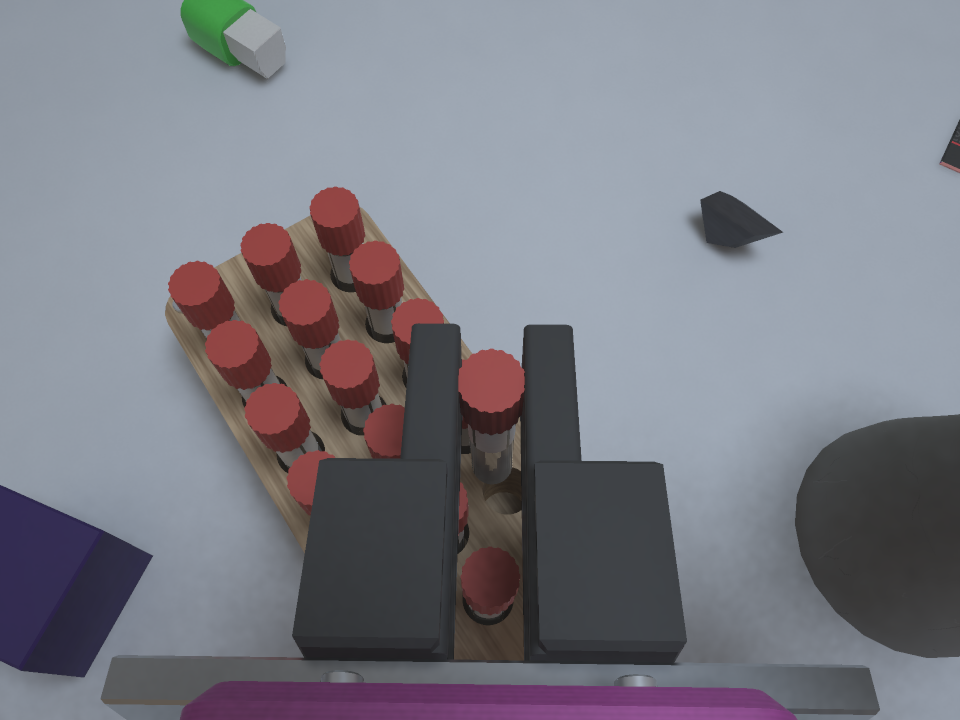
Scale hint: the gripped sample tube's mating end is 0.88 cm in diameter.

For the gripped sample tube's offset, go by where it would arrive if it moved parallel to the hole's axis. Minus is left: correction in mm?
3.9 mm
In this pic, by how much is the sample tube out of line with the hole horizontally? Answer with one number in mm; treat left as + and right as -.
+3.9 mm
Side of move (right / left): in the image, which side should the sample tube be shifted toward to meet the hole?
Right
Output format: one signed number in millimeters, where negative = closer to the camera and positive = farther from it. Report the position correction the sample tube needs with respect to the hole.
-2.6
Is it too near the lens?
No
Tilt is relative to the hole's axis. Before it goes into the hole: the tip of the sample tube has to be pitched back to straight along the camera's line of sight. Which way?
Toward the lens
